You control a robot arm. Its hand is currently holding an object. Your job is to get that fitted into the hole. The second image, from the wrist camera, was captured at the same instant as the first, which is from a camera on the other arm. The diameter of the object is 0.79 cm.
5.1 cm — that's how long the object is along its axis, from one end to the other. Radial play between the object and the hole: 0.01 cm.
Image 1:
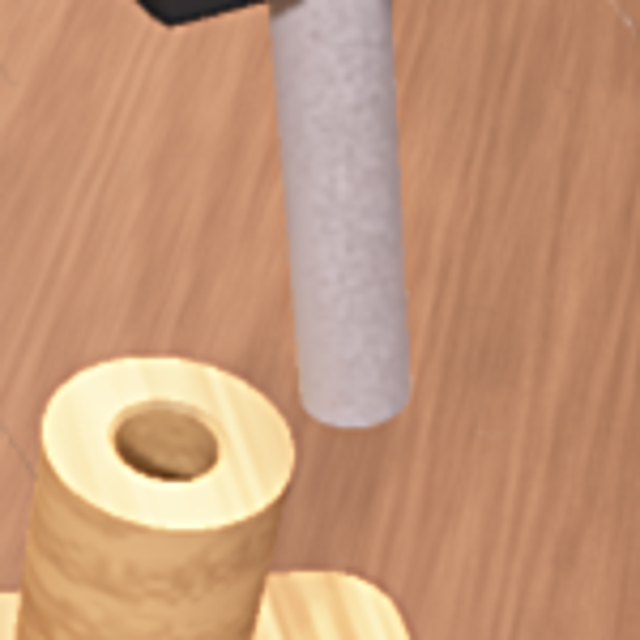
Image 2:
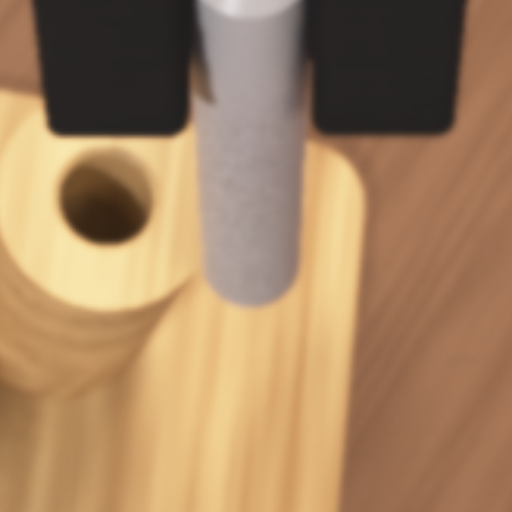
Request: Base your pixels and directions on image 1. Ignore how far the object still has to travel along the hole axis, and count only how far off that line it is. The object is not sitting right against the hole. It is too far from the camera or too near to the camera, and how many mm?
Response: Too near to the camera, by 2 mm.

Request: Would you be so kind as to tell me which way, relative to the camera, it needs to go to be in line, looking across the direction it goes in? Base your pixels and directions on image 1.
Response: Away from the camera

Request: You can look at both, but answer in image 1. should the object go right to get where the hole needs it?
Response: no

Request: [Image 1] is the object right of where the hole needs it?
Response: yes

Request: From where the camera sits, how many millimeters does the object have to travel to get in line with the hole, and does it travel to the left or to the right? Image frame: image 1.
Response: 13 mm, to the left

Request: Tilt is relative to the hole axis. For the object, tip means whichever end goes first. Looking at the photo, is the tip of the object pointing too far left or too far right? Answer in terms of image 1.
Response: It's pointing too far right.

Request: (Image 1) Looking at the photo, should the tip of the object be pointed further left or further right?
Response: It should be pointed further left.

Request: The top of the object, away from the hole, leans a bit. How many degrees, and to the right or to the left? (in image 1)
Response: 13° to the left
